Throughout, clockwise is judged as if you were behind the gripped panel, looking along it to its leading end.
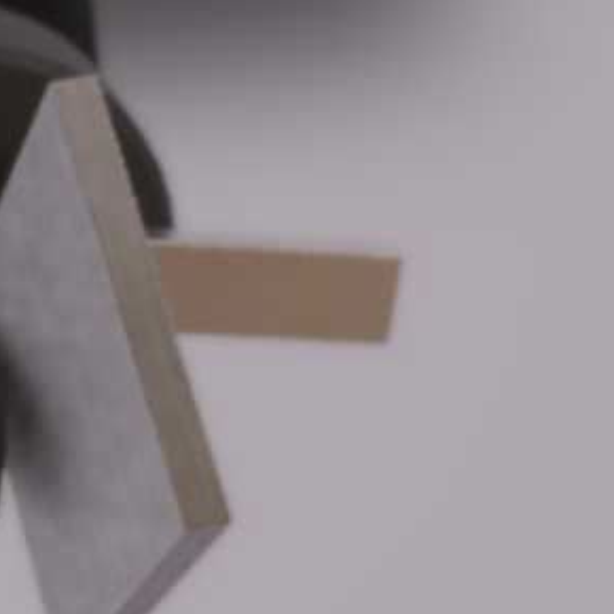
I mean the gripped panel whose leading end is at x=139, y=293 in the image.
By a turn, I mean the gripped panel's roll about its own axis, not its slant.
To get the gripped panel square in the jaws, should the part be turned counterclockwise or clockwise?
Counterclockwise
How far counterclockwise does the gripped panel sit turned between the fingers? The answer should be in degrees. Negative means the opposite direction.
-14
